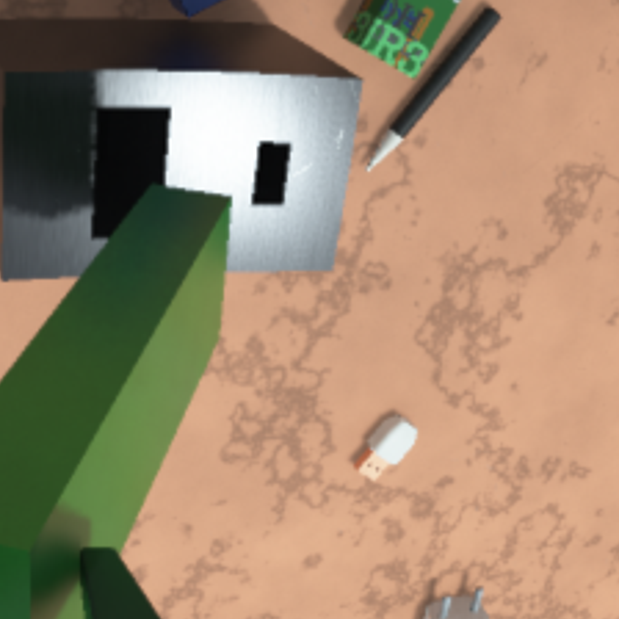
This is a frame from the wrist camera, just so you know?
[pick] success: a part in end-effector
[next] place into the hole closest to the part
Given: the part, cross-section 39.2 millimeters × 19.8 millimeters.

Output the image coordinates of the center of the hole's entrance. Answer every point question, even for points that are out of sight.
(130, 173)
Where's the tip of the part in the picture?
(187, 262)
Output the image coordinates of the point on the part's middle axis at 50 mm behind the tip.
(134, 352)
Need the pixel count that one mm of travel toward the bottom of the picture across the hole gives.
3.3
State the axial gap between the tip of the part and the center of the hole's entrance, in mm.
47.3 mm
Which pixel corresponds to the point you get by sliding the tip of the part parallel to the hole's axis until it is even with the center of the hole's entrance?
(138, 194)
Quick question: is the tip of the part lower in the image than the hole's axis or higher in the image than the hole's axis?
Lower
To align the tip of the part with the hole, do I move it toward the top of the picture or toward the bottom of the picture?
Up
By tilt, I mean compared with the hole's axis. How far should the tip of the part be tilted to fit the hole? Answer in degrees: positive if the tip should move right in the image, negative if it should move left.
-30°
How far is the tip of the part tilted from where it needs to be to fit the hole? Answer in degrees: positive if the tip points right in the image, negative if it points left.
+30°
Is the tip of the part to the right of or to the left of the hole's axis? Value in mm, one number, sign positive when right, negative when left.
2.7
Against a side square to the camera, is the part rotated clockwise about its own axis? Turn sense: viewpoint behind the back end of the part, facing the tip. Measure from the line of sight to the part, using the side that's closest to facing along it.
No
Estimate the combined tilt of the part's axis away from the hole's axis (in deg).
30°
